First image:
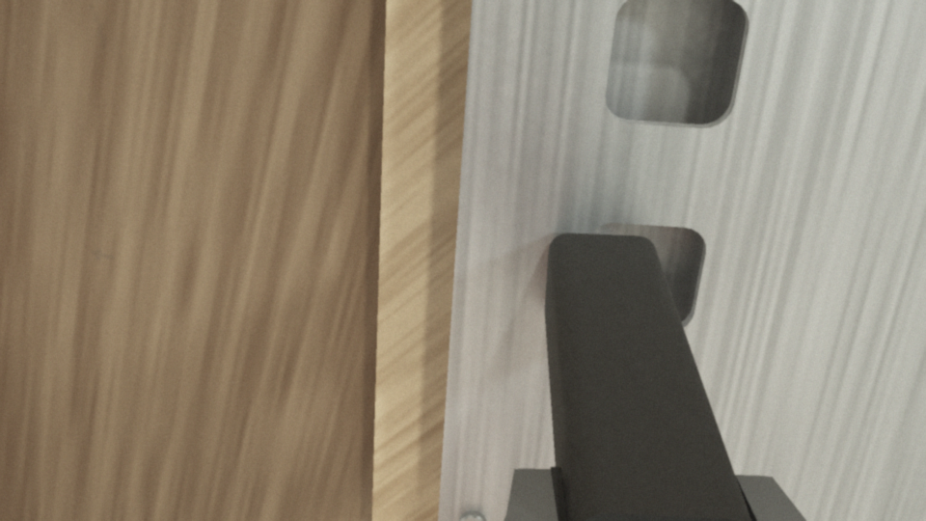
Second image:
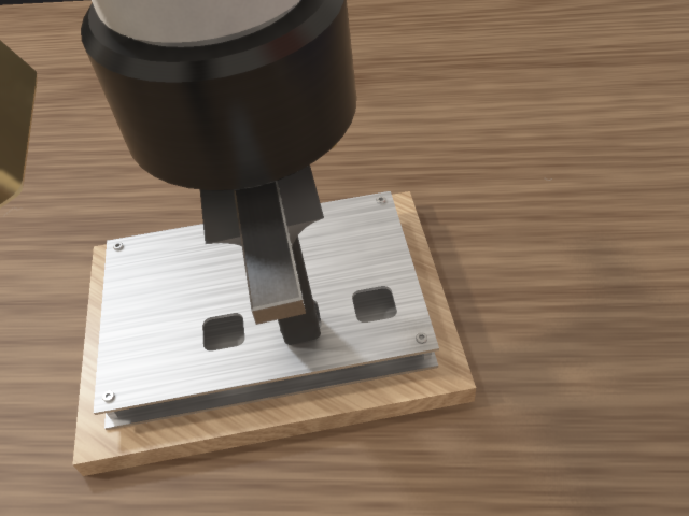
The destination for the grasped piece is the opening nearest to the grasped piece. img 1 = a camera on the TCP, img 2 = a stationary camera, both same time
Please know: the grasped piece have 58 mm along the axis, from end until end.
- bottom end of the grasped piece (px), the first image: [599, 283]
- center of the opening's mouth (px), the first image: [641, 279]
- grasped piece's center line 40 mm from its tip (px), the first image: [633, 456]
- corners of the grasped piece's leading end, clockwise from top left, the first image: [549, 232], [658, 236], [647, 332], [543, 327]
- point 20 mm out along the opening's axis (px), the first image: [665, 354]
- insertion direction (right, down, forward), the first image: [0.02, -0.43, 0.90]
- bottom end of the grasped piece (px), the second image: [300, 326]
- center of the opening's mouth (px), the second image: [299, 317]
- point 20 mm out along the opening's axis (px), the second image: [292, 286]
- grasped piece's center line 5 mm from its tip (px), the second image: [298, 319]
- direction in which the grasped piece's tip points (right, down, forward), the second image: [0.10, 0.63, 0.77]
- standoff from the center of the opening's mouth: 2.2 mm
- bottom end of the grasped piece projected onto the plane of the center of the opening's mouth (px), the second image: [301, 329]
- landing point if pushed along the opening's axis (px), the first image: [597, 276]
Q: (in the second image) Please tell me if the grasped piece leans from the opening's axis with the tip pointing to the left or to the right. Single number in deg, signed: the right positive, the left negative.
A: 2
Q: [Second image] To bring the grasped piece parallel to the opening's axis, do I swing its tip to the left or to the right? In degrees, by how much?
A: left, 2 degrees
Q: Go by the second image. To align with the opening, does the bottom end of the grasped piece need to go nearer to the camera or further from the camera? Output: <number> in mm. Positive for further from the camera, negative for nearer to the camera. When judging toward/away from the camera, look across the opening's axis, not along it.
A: 6.1
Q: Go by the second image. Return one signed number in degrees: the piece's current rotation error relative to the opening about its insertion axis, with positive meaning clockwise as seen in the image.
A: -2
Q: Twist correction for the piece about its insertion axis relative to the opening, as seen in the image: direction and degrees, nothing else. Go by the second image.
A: clockwise 2°
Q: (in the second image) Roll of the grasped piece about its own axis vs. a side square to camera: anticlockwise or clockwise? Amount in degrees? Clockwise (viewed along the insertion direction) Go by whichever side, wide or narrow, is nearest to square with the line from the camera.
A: clockwise, 3 degrees
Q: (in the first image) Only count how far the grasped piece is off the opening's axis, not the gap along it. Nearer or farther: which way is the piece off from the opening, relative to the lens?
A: Nearer
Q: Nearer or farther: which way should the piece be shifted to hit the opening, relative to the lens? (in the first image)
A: Farther
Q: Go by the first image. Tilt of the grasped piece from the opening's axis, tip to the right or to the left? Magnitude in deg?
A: right, 1 degree
